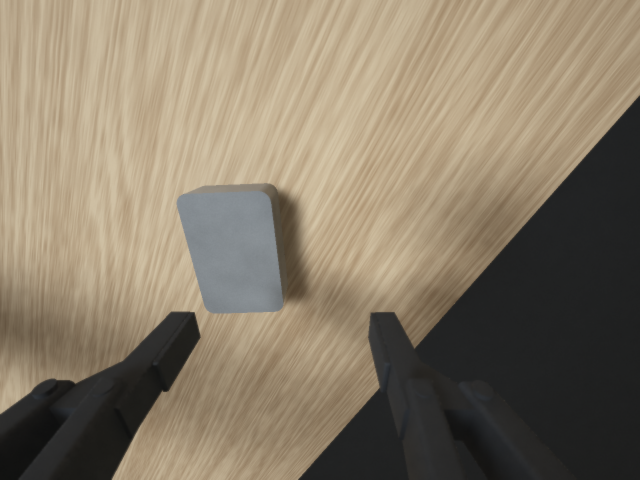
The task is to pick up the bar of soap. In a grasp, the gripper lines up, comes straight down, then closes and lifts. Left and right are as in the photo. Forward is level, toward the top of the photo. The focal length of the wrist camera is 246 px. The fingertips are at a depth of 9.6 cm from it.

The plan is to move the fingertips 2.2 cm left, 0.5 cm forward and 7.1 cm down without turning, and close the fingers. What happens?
A finger hits the bar of soap on the way in.

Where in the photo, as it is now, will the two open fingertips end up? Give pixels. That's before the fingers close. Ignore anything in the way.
[213, 241] and [316, 241]

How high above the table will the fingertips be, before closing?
0.8 cm
